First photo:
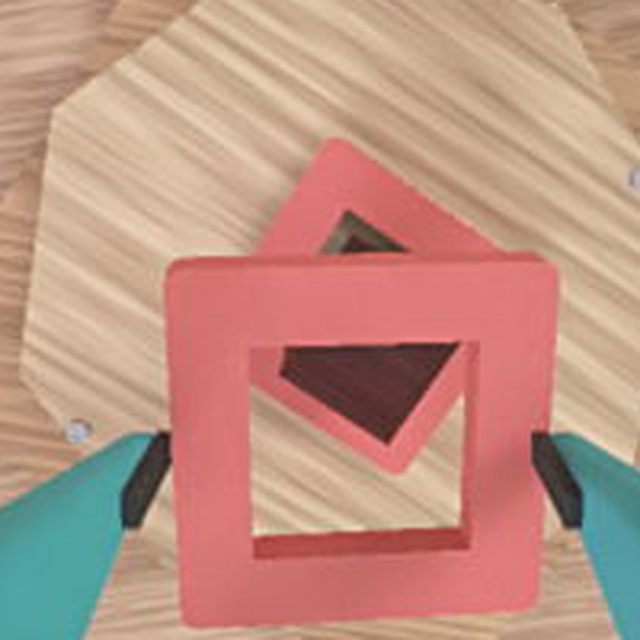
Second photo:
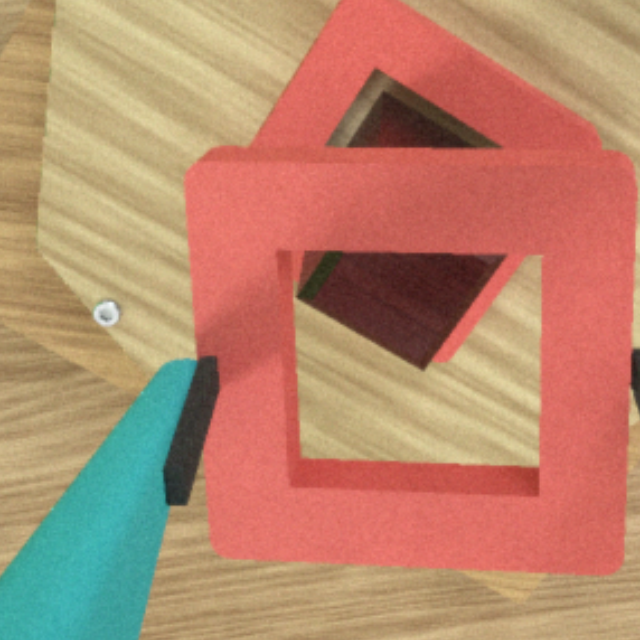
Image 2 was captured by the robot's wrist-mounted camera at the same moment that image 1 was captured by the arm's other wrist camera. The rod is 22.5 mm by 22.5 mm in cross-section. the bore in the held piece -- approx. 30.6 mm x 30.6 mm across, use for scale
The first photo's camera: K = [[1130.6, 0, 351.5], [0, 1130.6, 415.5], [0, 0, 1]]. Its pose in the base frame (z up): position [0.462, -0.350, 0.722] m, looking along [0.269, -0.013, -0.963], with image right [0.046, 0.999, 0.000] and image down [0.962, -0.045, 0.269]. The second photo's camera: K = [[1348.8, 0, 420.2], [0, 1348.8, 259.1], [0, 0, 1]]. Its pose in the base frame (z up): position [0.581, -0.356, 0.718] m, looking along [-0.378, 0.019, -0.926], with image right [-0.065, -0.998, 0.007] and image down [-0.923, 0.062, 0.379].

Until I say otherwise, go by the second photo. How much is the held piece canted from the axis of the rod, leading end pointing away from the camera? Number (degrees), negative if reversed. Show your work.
If it were straight, the held piece would be seen about 26° from end-on
It's seen about 23° from end-on
Its back end leans 26 - 23 = 3° closer to the camera, so its leading end points farther from the camera
Final answer: 3
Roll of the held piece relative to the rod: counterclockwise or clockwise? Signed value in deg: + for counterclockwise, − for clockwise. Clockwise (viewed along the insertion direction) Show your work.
Across its leading end, its midline runs from (214, 344) to (628, 356)
Matched to the rod, that would run from (241, 236) to (588, 461)
So it's rolled about 34° counterclockwise
Final answer: 34
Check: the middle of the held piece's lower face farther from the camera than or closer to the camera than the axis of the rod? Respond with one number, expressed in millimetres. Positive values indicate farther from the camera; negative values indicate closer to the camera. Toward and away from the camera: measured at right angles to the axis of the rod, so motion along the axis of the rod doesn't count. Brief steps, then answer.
The second photo: leading end at (417, 350), rod at (400, 282)
The first photo: leading end at (357, 432), rod at (370, 360)
Let g be the gap along the axis, d the offset away from the second photo's camera, and s the offset to the right in the second photo
s ≈ 2.3 mm
In the second photo it looks 8.4 mm out along the axis: 0.39 g + 0.92 d - 0.01 s = 8.4
In the first photo it looks 10.1 mm out along the axis: 0.22 g - 0.97 d - 0.1 s = 10.1
Solving: g = 30.4 mm, d = -3.7 mm
Final answer: -3.7
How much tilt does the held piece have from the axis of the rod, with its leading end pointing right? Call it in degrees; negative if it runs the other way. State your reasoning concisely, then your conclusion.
Leading end at (417, 350)
10 mm back along its center line: (408, 382)
If it were straight, that would be at (418, 388)
The difference has a component of 10.0 px left
At about 8.58 px/mm, that's 10.0 / 8.58 = 1.2 mm
Its back end leans asin(1.2 / 10) = 7° that way, so its leading end points right
Final answer: 7
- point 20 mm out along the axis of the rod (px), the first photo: (372, 390)
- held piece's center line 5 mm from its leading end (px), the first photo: (361, 445)
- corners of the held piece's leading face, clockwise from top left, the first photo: (164, 256), (545, 249), (524, 585), (182, 603)
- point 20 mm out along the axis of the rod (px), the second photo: (399, 342)
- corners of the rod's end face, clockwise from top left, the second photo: (380, 199), (489, 264), (419, 361), (313, 299)
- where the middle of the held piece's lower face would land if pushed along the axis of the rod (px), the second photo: (416, 258)
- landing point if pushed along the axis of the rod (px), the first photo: (356, 381)
